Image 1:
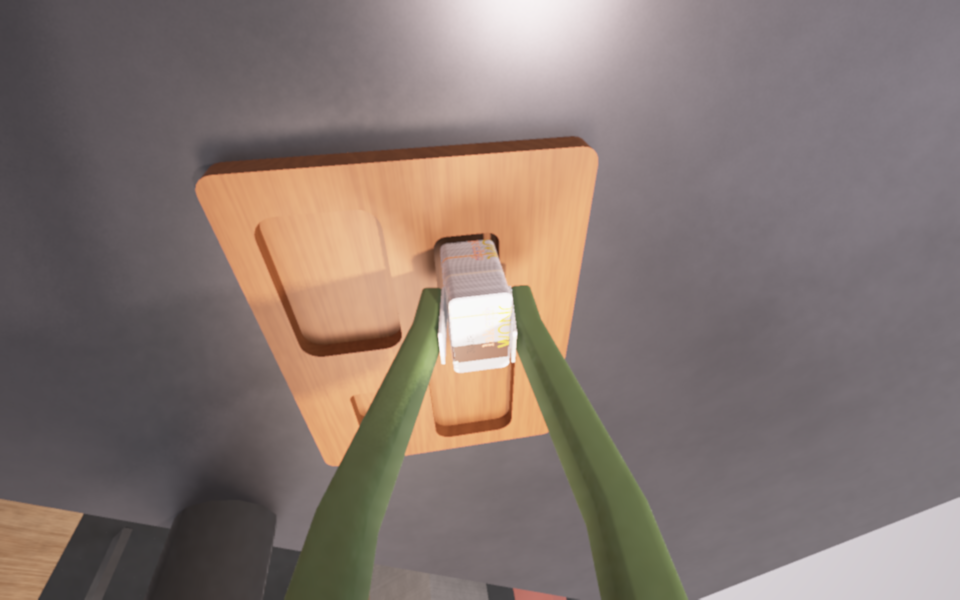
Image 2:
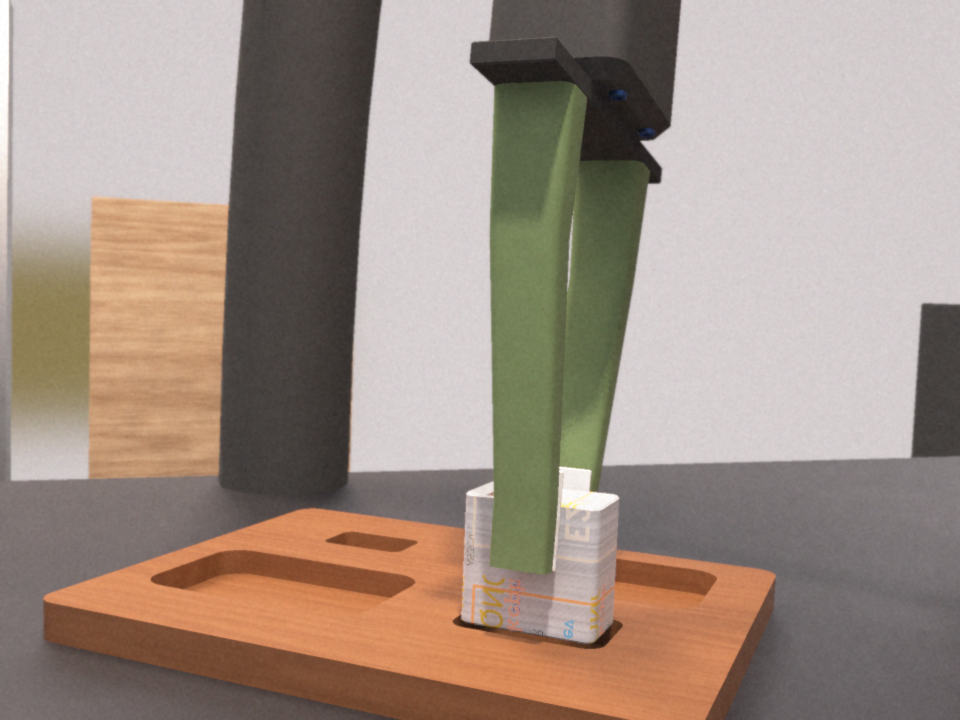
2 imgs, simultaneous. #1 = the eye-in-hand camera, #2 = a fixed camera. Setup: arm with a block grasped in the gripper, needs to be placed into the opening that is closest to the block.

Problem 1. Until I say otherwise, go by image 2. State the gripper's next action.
It's lined up and straight, so push it straight in.
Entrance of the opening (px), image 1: [468, 278]
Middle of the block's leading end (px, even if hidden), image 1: [468, 278]
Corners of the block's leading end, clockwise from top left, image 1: [440, 244], [492, 239], [491, 308], [446, 313]
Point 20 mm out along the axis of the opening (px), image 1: [474, 306]
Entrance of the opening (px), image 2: [538, 622]
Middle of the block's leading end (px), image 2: [537, 622]
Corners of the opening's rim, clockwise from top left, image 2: [446, 624], [484, 598], [627, 621], [600, 651]
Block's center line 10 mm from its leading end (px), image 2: [538, 587]
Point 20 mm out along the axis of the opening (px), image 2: [540, 554]
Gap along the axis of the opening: 0.2 mm
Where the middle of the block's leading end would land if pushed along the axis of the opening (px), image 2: [537, 622]
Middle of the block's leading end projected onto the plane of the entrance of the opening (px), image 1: [468, 278]
